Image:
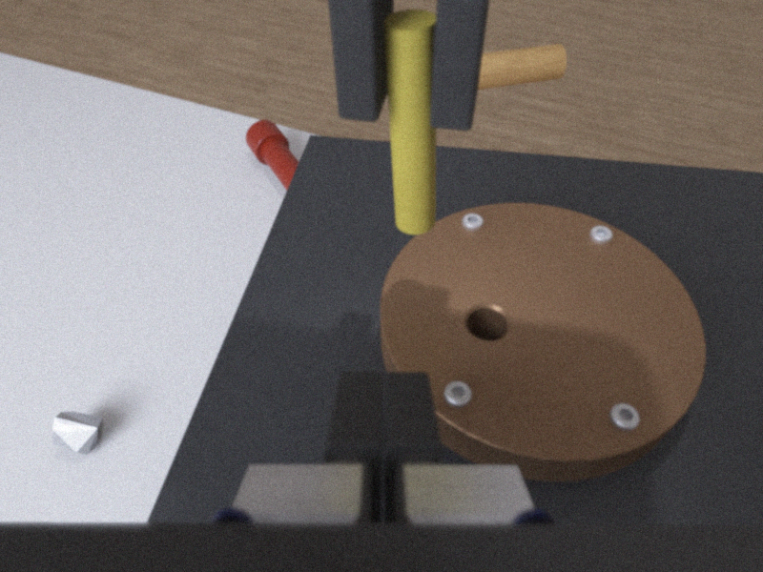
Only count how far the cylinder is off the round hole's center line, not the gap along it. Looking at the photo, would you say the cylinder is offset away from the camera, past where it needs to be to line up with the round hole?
Yes
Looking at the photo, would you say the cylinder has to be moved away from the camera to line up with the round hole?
No
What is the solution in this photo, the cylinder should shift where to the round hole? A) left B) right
B
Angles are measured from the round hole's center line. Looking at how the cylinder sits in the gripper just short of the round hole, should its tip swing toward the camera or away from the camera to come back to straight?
Its tip should swing 3° away from the camera.
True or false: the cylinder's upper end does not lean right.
true
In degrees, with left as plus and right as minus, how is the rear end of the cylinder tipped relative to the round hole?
+3°
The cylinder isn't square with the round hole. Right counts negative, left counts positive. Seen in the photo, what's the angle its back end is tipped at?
3°
